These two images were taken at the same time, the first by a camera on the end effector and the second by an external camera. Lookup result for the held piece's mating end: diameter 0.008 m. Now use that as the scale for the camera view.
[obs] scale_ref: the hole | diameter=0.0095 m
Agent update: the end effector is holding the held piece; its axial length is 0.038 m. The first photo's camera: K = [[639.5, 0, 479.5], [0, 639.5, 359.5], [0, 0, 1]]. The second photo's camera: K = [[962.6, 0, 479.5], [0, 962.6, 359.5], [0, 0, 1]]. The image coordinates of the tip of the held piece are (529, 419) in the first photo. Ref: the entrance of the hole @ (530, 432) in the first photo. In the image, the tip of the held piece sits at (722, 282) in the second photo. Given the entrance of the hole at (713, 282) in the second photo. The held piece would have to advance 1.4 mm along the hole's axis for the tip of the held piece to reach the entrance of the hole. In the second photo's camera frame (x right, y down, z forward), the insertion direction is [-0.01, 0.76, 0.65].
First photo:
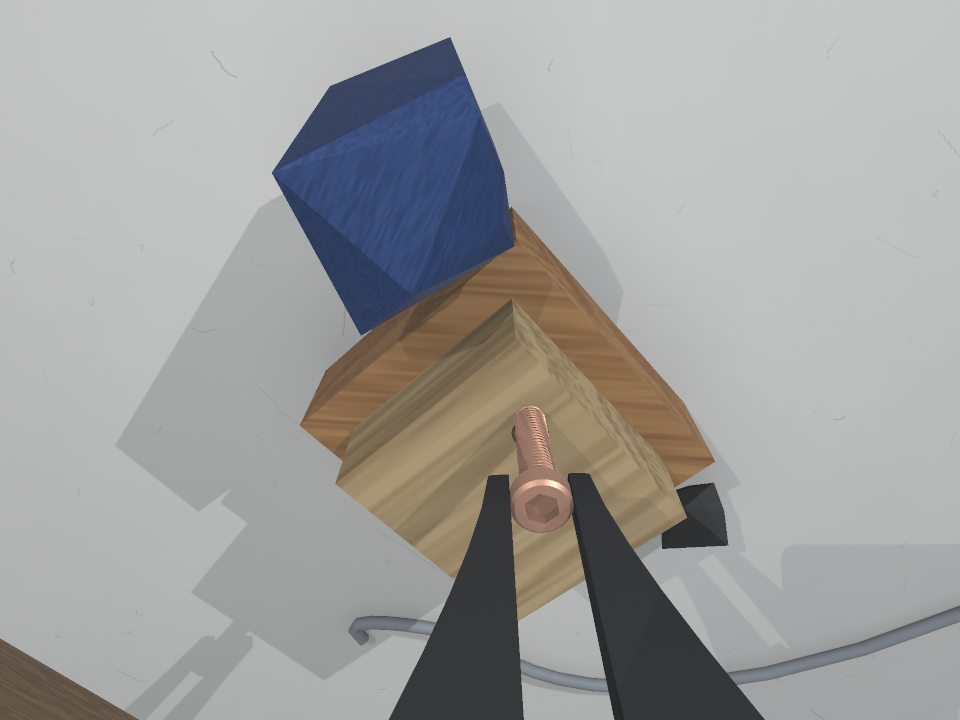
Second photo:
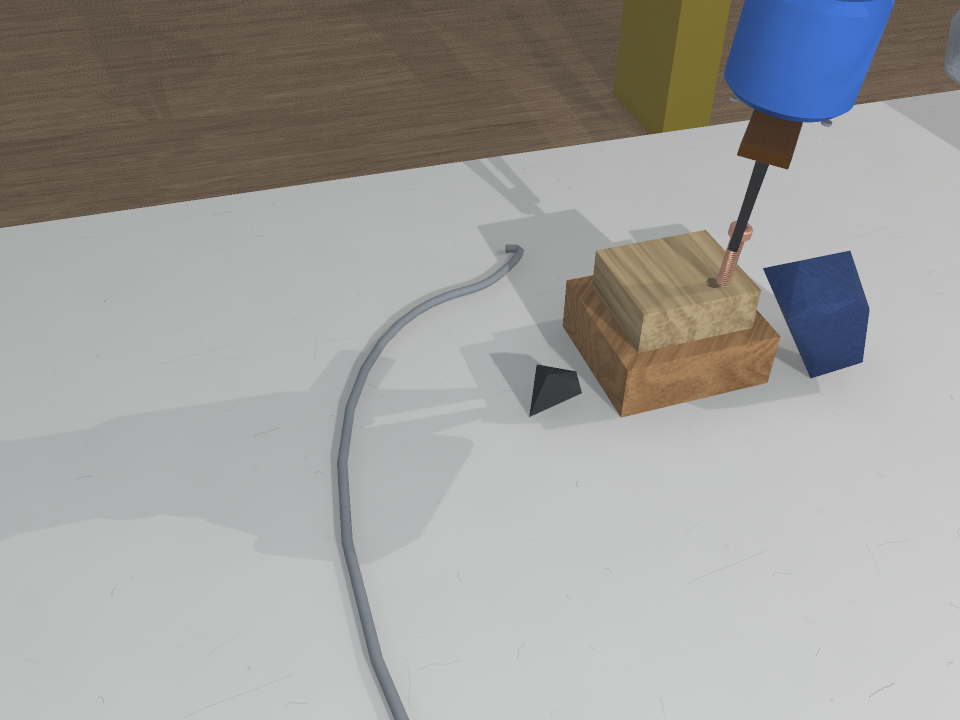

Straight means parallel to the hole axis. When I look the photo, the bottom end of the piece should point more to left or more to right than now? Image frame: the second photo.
right
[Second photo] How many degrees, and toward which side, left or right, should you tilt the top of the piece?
5 degrees, left
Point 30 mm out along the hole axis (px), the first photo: (538, 511)
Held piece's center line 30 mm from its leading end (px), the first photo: (538, 485)
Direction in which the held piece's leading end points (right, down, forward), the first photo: [0.01, -0.37, 0.93]
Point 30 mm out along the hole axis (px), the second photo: (722, 238)
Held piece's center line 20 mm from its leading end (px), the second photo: (732, 253)
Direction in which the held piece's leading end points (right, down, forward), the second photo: [-0.10, 0.73, 0.68]
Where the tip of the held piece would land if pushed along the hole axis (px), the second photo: (722, 284)
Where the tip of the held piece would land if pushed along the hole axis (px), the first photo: (529, 416)
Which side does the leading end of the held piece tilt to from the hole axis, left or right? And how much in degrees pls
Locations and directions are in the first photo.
Left, 1°
